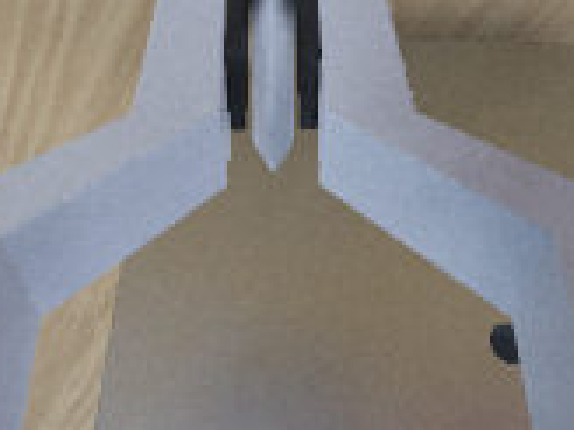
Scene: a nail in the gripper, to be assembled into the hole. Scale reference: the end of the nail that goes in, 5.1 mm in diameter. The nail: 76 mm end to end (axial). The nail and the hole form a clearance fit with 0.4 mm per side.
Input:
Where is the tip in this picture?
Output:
[274, 169]

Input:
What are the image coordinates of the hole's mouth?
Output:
[509, 342]

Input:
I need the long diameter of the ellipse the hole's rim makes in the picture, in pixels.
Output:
44 px

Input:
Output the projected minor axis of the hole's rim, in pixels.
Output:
35 px

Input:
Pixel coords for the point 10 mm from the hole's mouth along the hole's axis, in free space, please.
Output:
[521, 319]

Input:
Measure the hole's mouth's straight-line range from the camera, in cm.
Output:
15.8 cm

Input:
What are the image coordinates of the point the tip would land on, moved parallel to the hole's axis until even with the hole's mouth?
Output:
[275, 277]

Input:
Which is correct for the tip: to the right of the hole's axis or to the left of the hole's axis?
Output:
left

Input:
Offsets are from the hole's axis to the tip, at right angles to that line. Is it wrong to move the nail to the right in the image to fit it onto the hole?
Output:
No

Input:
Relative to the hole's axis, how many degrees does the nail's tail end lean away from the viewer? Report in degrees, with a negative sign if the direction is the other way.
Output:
1
